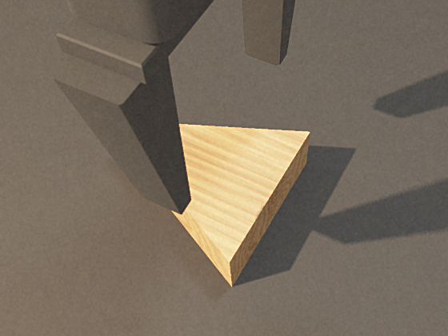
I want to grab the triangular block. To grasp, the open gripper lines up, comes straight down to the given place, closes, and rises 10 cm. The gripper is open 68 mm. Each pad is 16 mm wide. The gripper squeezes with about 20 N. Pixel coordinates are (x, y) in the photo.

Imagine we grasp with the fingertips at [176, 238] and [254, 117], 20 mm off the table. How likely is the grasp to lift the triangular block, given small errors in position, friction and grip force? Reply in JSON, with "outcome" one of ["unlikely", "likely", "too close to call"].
{"outcome": "likely"}
